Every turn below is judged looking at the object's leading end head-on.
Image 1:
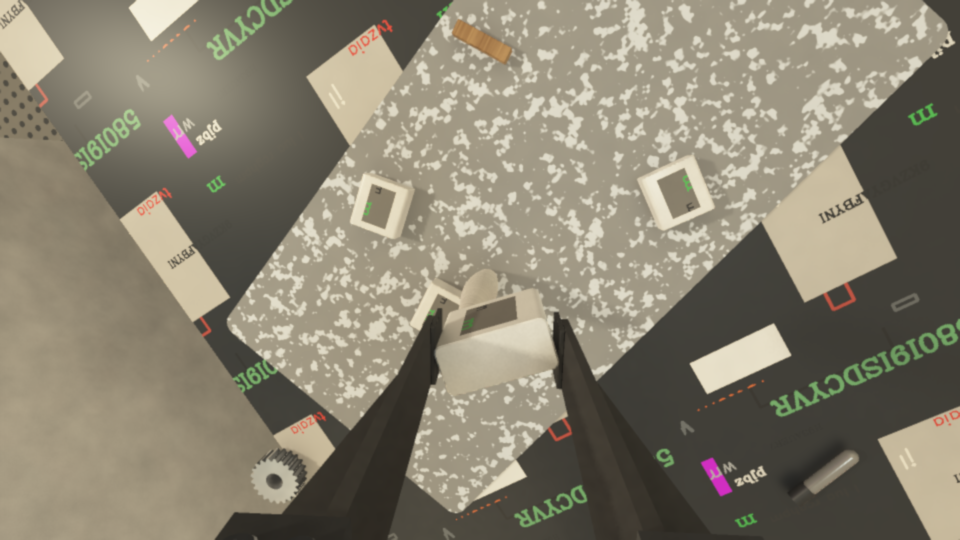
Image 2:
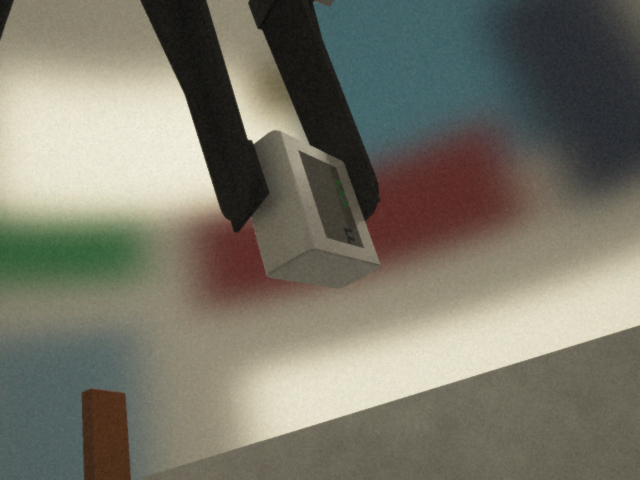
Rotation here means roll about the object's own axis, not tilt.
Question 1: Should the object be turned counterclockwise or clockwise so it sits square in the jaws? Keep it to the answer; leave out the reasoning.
counterclockwise
